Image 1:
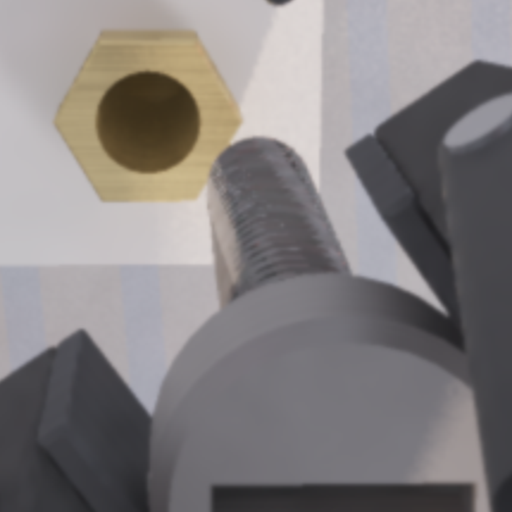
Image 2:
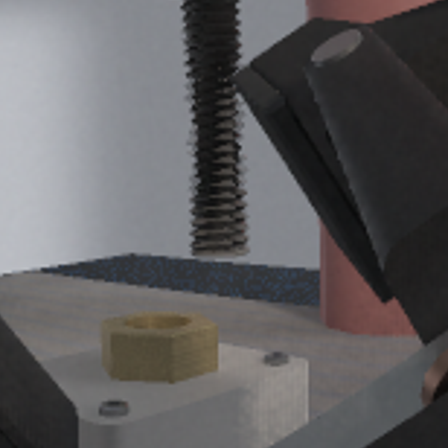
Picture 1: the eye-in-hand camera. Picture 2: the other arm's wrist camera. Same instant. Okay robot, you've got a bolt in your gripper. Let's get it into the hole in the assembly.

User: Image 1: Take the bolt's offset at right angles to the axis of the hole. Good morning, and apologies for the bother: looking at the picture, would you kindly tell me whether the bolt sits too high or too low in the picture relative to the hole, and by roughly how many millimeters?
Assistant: Too low, by 4.7 mm
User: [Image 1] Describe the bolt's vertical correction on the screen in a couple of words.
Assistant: Move it up
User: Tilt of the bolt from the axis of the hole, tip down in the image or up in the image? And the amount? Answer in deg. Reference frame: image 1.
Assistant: 0°
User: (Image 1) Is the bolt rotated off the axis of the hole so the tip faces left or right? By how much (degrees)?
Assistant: 0°
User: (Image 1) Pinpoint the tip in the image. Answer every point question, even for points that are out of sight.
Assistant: (257, 184)
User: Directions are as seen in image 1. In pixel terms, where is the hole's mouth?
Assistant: (148, 122)
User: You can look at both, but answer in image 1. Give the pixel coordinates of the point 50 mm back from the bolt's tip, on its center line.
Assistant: (302, 351)
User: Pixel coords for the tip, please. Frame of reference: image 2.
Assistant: (220, 254)
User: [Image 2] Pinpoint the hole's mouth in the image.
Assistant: (157, 322)
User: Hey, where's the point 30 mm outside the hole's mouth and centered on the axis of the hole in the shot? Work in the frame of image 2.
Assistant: (152, 163)
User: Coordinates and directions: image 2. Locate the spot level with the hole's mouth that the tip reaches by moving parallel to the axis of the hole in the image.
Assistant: (221, 314)
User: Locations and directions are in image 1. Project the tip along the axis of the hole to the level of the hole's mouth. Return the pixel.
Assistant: (251, 160)
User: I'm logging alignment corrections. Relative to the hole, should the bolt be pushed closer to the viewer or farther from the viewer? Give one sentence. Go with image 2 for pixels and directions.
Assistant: It should be pushed closer to the viewer.
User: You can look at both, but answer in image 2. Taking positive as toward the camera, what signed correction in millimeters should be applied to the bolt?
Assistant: +5.4 mm
